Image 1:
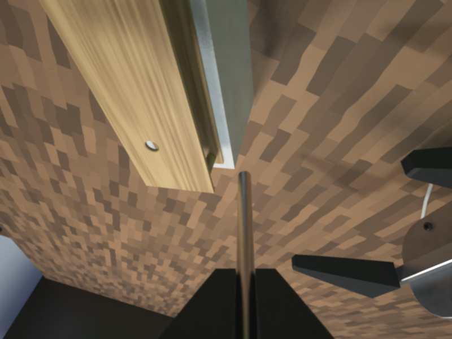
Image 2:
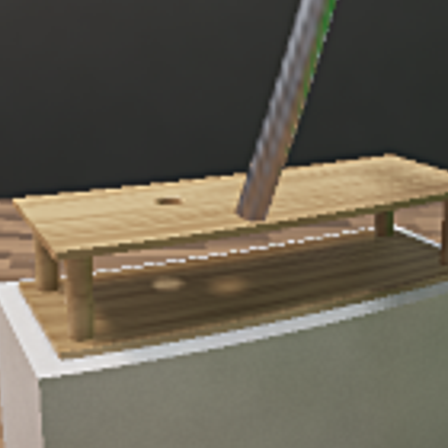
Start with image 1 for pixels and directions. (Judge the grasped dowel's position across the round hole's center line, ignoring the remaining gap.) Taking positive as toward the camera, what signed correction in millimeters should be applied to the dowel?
-15.8 mm

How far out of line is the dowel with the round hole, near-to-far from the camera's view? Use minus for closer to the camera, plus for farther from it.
-15.8 mm

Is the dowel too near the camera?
Yes

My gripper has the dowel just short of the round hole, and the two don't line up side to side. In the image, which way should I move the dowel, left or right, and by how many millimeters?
Left, 39.2 mm

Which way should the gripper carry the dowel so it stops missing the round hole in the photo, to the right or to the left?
It should carry it to the left.

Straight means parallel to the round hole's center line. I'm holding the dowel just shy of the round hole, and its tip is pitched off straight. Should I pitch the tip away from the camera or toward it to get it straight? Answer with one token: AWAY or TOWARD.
TOWARD

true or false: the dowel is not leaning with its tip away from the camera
false

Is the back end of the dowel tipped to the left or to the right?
right

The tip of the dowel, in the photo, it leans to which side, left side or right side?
left

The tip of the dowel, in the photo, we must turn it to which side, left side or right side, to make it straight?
right
